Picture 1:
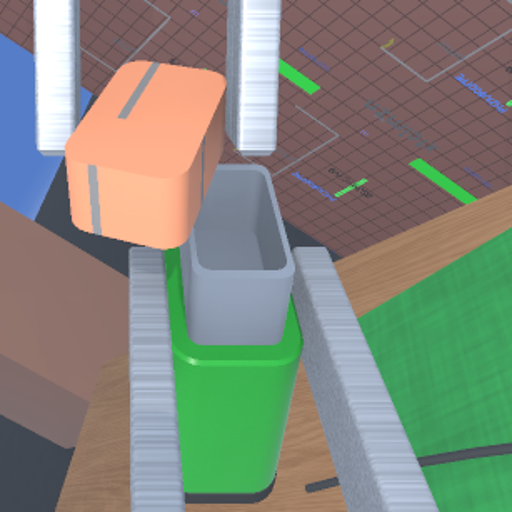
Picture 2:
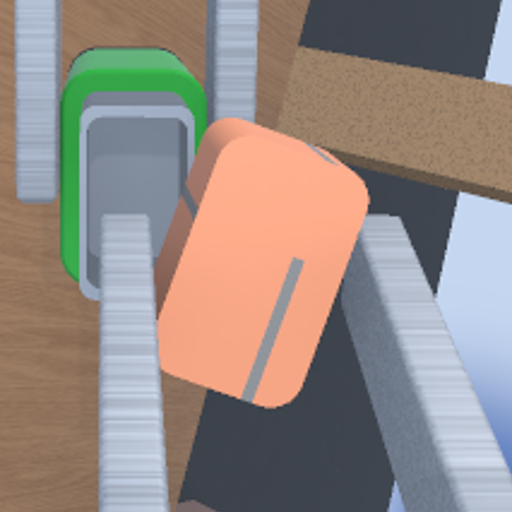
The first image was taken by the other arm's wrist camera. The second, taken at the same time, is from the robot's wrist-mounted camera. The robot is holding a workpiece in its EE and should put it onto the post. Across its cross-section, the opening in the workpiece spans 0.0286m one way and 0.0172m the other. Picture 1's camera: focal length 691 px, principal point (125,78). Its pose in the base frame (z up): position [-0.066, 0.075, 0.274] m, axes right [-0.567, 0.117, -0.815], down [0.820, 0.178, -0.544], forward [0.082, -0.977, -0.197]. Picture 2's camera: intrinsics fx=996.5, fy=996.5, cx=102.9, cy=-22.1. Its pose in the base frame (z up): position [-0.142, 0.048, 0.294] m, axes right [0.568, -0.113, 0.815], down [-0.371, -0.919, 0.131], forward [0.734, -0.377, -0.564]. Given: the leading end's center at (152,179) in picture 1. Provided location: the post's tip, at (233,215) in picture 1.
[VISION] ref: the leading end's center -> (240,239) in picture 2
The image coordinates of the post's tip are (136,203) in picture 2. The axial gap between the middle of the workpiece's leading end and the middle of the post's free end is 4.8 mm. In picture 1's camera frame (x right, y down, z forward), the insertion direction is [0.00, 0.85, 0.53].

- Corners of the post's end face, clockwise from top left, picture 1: (181,164), (267,164), (298,278), (193,278)
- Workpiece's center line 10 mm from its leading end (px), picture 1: (151,132)
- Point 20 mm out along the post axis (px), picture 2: (142,241)
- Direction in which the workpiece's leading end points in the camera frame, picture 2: [-0.04, -0.02, 1.00]
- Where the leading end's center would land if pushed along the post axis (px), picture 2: (235,230)
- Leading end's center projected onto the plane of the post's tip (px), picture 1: (151,200)

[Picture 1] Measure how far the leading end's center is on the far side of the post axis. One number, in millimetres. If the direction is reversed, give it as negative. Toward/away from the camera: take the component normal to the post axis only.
2

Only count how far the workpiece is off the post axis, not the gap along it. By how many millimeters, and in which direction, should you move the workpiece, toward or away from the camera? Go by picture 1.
2 mm toward the camera

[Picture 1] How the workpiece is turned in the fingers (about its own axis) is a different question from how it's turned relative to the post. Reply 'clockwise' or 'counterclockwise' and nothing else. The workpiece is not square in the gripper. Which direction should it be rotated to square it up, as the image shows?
counterclockwise

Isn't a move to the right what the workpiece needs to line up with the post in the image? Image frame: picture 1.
Yes

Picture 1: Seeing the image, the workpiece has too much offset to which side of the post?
The left

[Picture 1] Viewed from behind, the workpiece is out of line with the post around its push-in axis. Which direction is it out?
Clockwise

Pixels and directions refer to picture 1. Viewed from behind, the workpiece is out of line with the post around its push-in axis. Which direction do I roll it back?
Counterclockwise

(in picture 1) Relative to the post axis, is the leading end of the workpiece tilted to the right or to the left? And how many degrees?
Right, 2°

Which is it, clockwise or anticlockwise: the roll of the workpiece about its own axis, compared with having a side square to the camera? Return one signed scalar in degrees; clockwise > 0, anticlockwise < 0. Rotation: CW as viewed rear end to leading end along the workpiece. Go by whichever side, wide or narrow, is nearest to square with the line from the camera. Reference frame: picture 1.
19
